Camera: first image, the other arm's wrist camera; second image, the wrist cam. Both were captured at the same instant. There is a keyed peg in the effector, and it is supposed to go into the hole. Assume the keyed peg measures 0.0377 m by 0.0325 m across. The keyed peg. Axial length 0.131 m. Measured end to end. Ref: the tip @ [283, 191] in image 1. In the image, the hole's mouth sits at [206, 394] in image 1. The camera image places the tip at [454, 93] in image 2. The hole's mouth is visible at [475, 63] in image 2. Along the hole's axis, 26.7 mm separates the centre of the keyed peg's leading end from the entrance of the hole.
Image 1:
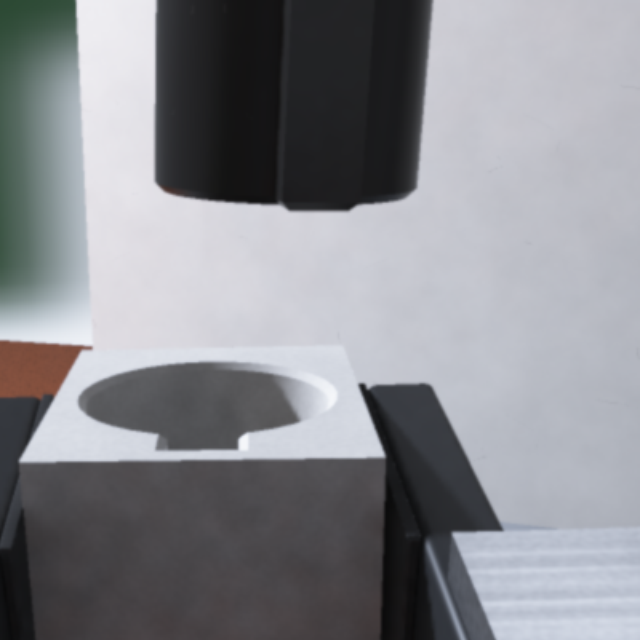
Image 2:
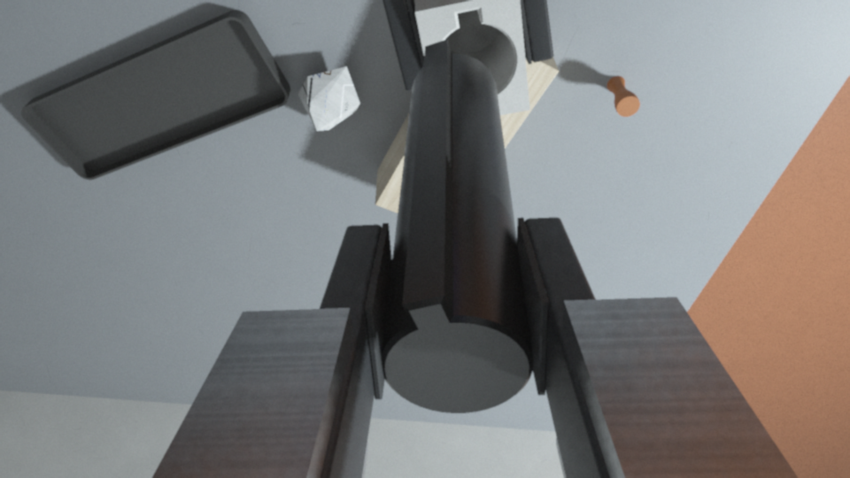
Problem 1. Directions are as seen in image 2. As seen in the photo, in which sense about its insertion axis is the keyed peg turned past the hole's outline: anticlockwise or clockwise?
anticlockwise
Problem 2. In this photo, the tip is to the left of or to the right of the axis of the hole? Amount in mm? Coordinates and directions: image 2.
10.3 mm left
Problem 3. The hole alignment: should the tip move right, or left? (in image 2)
right
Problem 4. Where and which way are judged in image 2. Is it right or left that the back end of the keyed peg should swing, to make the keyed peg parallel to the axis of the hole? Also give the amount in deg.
2.8° right
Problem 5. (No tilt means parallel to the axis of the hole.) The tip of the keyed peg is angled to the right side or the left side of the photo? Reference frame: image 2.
It is angled to the right side.
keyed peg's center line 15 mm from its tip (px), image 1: [289, 64]
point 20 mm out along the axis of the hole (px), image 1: [202, 245]
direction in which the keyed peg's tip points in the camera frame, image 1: [-0.02, 0.95, 0.32]
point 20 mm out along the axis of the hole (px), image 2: [479, 84]
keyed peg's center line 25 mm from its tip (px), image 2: [454, 125]
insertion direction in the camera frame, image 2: [-0.01, -0.63, 0.78]
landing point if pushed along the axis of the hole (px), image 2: [450, 65]
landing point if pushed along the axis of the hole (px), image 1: [284, 395]
